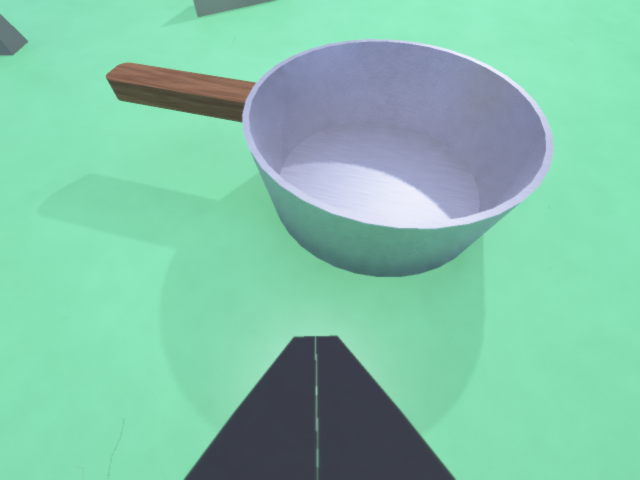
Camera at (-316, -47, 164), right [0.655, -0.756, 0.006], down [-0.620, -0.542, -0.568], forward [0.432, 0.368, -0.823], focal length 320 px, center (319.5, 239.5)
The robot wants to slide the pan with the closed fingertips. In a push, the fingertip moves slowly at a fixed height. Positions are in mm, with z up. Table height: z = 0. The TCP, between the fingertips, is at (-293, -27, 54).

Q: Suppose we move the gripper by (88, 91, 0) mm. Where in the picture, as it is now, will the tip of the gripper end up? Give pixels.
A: (298, 121)

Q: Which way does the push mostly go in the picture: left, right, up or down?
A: up

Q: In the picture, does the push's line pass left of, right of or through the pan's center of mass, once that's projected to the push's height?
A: Left of it

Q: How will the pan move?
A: It slides, and turns clockwise by about 30° (seen from above).

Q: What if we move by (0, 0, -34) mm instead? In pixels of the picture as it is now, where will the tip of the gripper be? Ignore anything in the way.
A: (316, 374)

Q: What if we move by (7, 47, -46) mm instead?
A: (257, 304)

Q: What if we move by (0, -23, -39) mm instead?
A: (359, 416)

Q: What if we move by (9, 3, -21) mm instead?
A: (325, 345)
